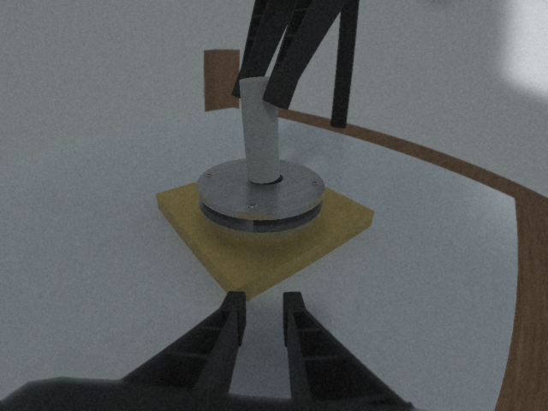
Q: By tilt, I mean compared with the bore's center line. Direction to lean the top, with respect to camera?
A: Away from the camera.
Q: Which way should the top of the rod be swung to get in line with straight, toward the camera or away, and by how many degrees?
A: Away from the camera, 4.5°
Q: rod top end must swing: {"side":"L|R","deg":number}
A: {"side":"R","deg":4.4}
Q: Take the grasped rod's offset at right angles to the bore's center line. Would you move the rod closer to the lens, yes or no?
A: No
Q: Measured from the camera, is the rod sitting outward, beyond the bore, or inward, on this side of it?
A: Inward
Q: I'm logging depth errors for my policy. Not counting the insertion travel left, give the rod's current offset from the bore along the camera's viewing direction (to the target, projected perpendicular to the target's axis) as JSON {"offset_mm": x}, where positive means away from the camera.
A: {"offset_mm": -5}
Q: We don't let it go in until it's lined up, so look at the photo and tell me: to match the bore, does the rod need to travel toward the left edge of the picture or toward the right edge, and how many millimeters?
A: Toward the right edge, 3 mm
